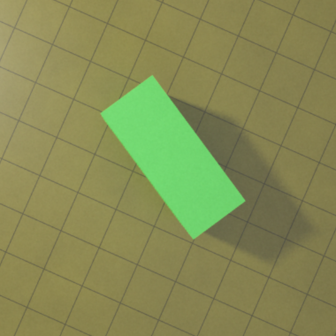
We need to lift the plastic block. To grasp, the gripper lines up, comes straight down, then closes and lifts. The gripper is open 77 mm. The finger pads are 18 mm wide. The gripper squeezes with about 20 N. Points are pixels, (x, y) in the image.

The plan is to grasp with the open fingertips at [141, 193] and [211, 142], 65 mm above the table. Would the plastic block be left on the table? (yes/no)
no
